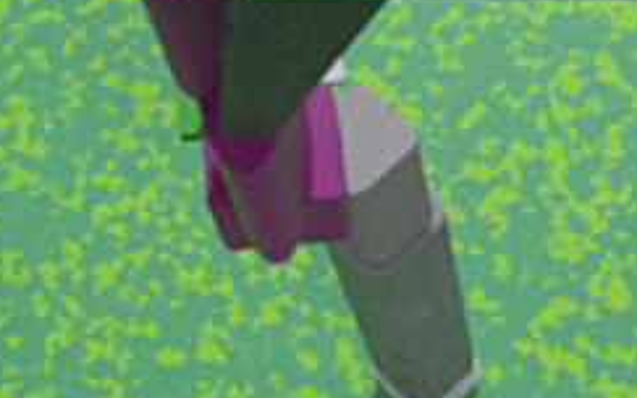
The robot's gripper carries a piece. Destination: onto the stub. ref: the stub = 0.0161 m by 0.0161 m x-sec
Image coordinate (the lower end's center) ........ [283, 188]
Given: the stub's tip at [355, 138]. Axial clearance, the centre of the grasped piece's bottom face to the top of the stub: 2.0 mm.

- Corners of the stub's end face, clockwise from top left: [289, 138], [358, 79], [424, 137], [353, 200]
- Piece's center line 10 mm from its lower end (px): [275, 162]
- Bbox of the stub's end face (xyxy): [289, 79, 424, 200]
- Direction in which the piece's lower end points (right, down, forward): [0.24, 0.51, 0.82]
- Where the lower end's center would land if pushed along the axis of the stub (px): [285, 193]
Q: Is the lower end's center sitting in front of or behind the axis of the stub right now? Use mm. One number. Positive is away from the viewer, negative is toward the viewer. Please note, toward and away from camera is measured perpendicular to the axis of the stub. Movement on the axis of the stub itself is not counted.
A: -5.4
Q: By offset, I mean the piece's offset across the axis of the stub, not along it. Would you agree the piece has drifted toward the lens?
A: Yes
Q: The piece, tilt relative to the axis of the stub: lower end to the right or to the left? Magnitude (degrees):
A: 3° left
